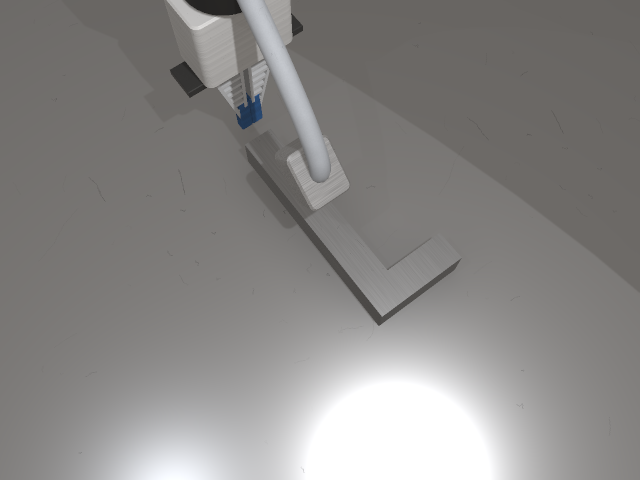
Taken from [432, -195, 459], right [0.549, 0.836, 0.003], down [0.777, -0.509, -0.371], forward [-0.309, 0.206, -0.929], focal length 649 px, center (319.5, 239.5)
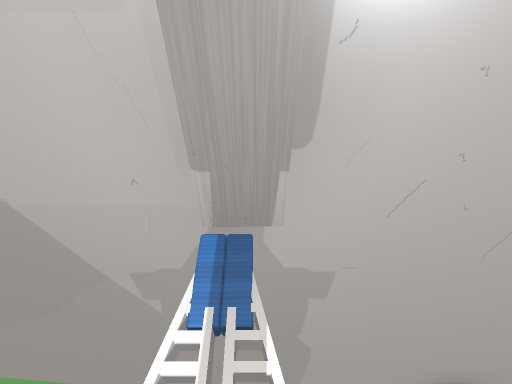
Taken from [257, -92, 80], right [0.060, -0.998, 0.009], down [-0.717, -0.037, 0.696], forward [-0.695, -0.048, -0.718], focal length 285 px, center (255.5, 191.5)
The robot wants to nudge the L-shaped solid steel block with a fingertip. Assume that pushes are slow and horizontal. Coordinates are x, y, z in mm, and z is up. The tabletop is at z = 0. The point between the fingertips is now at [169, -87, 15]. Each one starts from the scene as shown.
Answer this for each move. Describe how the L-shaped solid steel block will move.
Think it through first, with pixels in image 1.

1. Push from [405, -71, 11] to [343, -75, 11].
Center of mass: [344, 234]
Path: [446, 358] to [389, 289]
Looking along the push, its line passes 1 mm right of the center of mass.
That leaves almost no lever to turn it.
Answer: It slides along with almost no turn.

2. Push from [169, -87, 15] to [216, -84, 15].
Center of mass: [344, 234]
Path: [250, 120] to [284, 162]
Looking along the push, its line passes 1 mm right of the center of mass.
That leaves almost no lever to turn it.
Answer: It slides along with almost no turn.

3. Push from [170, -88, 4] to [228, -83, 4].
Center of mass: [344, 234]
Path: [251, 129] to [294, 180]
The line of the push goes through the center of mass.
That leaves almost no lever to turn it.
Answer: It slides along with almost no turn.
